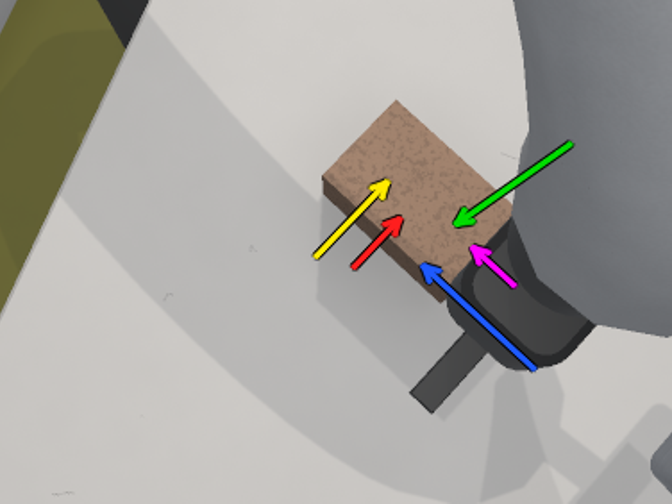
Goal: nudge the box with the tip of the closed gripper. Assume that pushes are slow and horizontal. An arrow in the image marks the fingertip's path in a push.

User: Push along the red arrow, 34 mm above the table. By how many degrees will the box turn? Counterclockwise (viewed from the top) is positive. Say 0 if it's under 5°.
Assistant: 0
